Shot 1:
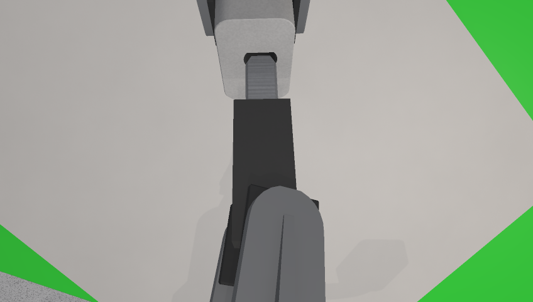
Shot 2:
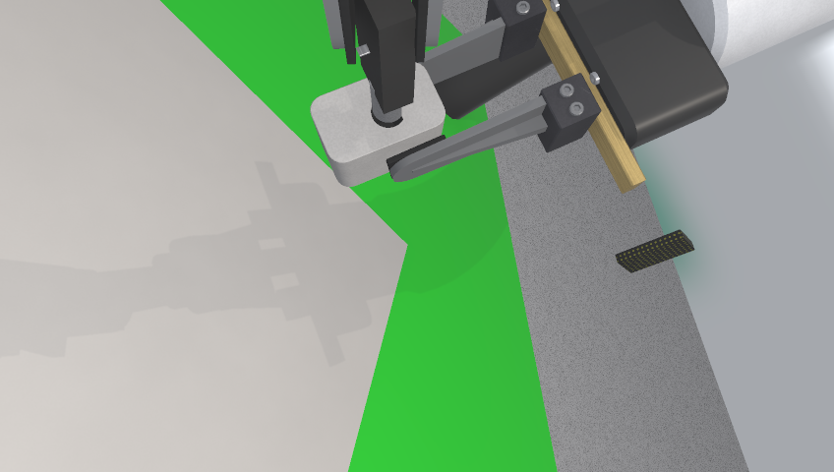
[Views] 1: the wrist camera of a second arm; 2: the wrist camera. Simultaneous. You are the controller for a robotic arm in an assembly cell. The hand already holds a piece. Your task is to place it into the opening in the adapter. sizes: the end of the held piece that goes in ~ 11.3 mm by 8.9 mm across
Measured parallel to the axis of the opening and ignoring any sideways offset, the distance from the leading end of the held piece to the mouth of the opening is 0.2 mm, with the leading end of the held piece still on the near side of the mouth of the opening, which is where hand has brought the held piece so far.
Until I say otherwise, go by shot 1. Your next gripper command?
It's lined up and straight, so push it straight in.
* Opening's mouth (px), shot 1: (260, 59)
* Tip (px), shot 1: (260, 60)
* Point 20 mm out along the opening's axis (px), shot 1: (262, 105)
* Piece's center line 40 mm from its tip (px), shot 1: (263, 158)
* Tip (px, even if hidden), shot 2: (388, 111)
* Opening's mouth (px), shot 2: (388, 111)
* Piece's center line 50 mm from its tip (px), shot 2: (384, 31)
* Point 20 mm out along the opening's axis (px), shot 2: (387, 85)
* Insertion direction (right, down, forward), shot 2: [-0.03, 0.21, 0.98]
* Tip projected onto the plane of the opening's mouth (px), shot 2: (388, 111)
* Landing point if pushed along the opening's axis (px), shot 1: (260, 59)

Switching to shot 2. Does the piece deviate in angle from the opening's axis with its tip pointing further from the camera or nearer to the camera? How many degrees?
Nearer, 1 deg
